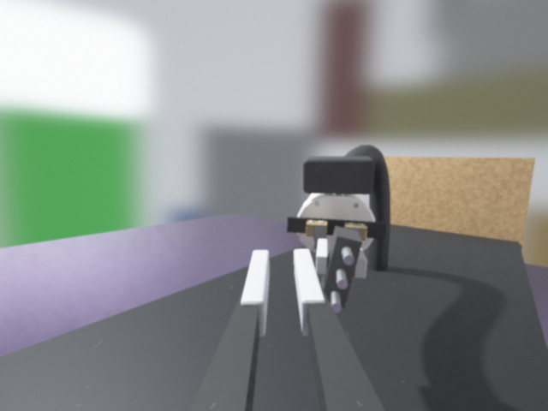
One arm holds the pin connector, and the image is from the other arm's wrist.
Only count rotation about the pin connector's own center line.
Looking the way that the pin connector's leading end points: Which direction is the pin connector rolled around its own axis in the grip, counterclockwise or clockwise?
counterclockwise

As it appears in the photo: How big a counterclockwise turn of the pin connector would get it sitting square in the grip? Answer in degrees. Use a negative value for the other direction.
10
